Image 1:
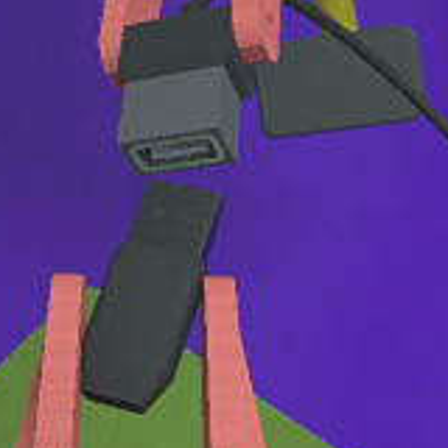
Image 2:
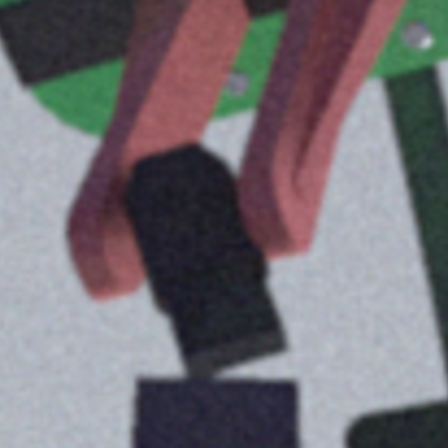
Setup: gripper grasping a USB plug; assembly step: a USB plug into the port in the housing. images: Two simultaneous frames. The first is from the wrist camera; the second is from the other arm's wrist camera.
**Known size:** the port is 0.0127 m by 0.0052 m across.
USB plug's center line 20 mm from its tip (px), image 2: (196,241)

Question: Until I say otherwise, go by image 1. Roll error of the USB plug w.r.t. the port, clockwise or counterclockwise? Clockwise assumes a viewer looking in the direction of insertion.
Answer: clockwise
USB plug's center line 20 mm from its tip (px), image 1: (147,304)
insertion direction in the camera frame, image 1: [0.11, -0.85, 0.51]
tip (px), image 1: (187,192)

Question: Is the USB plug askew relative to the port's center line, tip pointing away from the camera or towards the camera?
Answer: towards

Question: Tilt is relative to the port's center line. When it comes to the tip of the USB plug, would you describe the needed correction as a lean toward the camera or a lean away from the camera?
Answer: Away

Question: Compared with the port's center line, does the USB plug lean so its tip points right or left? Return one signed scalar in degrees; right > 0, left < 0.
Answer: 12

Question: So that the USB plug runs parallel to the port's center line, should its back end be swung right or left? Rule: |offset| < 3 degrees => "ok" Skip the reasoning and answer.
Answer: right
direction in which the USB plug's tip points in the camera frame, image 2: [0.23, 0.73, -0.64]
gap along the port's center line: 7.4 mm

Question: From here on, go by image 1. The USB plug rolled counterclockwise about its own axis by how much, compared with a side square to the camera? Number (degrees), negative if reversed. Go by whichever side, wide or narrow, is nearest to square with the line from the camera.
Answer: 18
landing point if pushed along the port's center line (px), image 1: (191,155)
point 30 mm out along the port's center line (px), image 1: (158,318)
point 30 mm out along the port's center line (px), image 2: (218,233)

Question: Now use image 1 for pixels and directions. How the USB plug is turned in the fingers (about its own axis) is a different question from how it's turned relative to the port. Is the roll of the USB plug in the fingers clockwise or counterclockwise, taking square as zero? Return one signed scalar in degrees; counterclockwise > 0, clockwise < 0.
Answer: 12
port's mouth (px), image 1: (176,153)
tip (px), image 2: (235,355)
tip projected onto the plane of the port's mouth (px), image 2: (235,402)
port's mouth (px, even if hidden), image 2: (216,409)
